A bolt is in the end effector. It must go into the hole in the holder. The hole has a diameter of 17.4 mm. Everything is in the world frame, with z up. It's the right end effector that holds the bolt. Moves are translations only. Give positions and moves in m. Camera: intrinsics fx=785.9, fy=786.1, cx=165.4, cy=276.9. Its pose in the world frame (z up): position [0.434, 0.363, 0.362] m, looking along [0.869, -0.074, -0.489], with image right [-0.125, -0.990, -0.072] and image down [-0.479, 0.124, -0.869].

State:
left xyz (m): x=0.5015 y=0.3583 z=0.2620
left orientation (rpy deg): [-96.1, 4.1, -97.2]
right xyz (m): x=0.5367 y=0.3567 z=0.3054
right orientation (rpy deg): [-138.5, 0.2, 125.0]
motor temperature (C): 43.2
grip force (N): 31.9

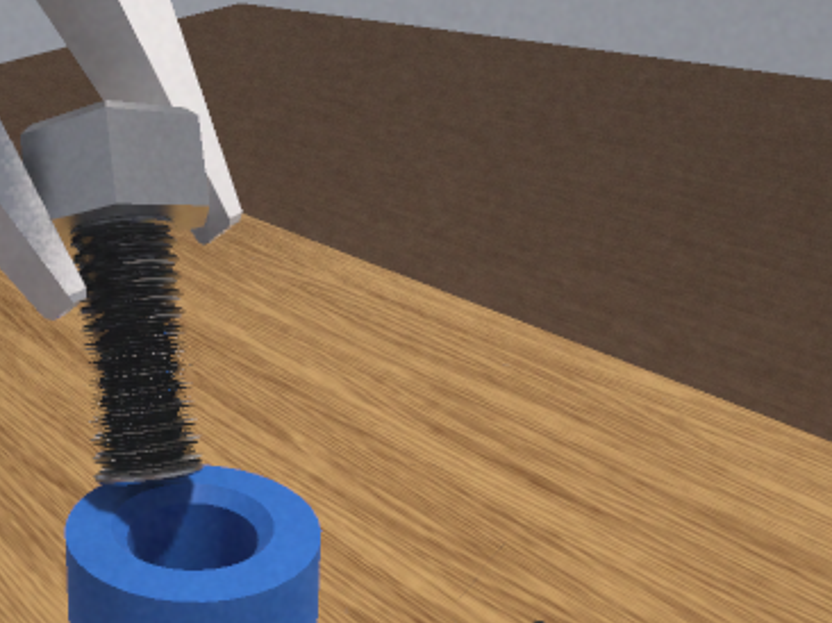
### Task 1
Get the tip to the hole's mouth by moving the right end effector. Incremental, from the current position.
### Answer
x=-0.0087 y=-0.0047 z=-0.0008

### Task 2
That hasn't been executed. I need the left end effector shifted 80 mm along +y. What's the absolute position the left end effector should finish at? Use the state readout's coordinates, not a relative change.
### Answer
x=0.5015 y=0.4383 z=0.2620

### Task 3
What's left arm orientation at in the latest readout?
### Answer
[-96.1, 4.1, -97.2]
